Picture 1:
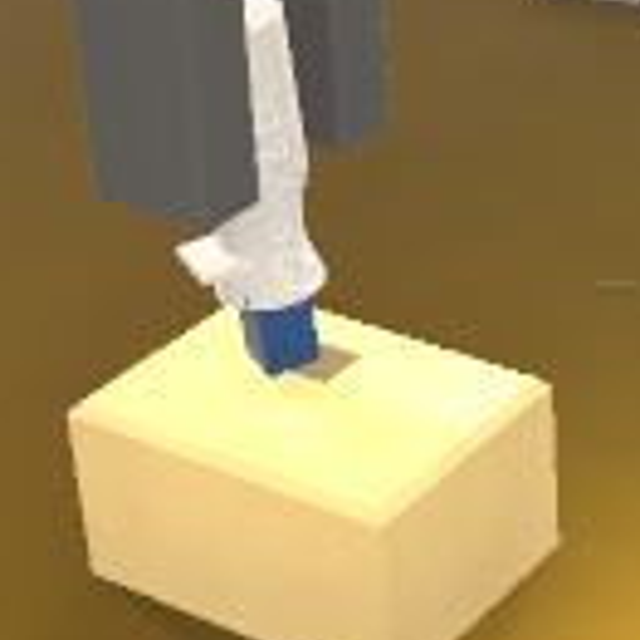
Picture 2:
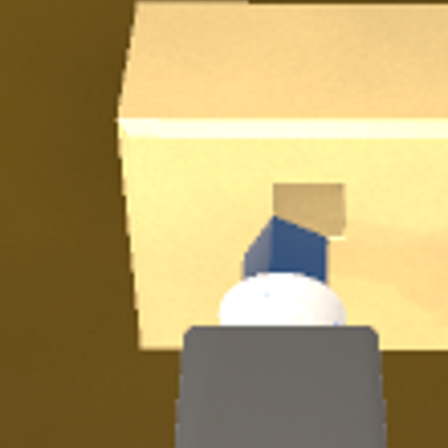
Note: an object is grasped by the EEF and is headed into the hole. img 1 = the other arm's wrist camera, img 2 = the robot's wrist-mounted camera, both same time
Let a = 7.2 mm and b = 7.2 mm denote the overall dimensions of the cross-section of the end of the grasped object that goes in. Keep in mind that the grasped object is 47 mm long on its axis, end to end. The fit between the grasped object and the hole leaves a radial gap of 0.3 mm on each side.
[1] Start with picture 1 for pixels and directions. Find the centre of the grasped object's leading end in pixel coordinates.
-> (283, 357)

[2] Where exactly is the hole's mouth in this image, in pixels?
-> (319, 360)

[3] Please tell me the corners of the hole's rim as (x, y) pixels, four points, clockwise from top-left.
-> (276, 366), (314, 339), (362, 355), (324, 382)

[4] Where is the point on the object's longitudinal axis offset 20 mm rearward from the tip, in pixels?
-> (258, 217)

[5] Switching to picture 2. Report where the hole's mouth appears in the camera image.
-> (309, 211)

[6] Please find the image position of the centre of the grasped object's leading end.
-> (286, 244)

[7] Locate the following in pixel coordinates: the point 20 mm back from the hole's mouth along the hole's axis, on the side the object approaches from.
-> (311, 337)

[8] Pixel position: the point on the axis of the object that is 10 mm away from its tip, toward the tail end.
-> (282, 309)

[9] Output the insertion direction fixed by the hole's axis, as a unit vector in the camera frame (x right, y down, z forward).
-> [0.01, -0.68, 0.73]

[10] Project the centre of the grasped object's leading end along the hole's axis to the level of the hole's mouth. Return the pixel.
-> (286, 235)

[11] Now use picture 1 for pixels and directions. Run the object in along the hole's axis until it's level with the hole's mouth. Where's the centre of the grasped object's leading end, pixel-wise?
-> (285, 368)

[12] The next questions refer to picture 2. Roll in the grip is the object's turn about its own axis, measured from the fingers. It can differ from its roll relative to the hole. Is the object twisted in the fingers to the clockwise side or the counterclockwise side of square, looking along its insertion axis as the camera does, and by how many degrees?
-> the clockwise side, 28.0 degrees

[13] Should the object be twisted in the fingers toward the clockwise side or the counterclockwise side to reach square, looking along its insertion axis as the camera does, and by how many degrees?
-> the counterclockwise side, 28.0 degrees

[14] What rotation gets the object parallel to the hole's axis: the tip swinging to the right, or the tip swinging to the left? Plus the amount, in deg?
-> Left, 1.7°

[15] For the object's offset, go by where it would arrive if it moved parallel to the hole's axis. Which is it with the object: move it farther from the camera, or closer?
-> Move it closer to the camera, 3.6 mm.

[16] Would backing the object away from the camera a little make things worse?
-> Yes

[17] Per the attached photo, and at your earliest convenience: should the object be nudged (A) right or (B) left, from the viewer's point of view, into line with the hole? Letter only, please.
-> A

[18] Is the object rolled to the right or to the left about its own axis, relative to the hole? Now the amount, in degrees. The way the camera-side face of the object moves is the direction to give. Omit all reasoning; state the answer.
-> Right, 27.9°
